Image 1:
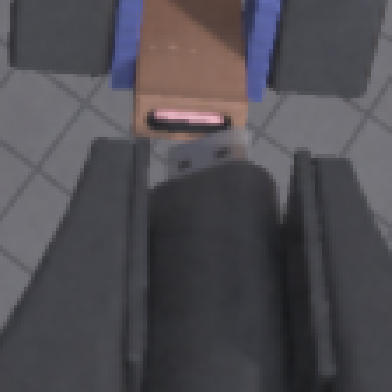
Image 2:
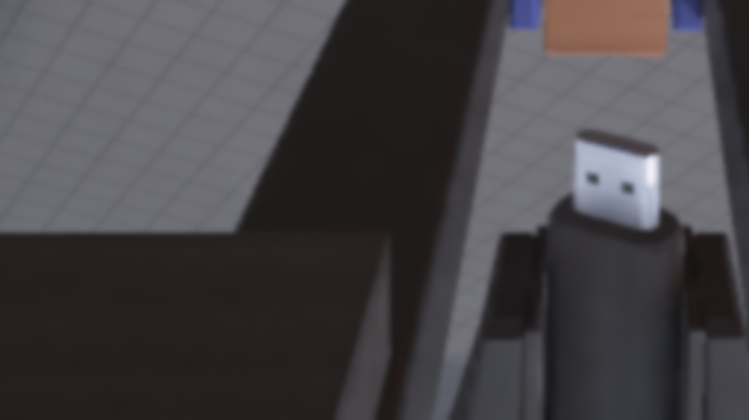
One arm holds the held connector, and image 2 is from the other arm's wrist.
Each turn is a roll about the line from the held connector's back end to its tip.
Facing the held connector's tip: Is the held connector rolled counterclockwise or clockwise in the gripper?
Clockwise
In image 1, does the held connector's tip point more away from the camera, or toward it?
Away
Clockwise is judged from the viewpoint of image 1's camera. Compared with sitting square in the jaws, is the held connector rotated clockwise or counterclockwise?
Counterclockwise
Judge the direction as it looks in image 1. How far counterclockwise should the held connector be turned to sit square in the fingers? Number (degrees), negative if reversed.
-28
